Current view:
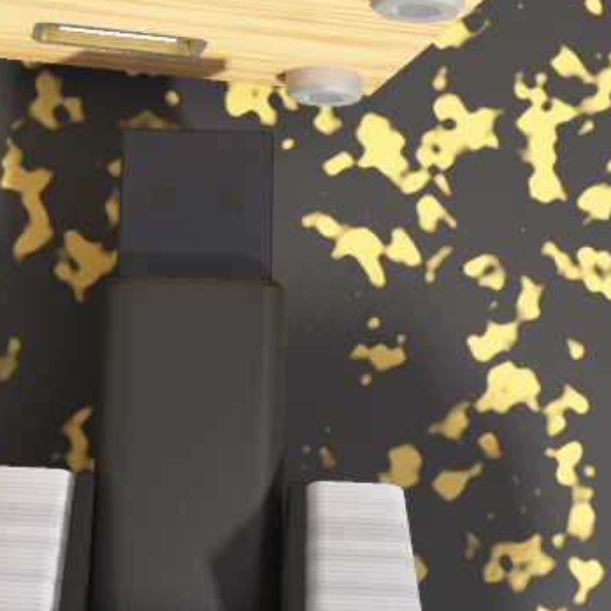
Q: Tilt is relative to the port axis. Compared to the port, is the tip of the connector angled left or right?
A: Left.
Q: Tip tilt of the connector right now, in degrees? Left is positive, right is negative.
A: +2°
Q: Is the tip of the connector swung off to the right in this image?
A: No.
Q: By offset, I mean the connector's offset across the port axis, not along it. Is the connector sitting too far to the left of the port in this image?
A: No
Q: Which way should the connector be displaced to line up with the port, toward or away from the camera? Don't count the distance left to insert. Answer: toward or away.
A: away
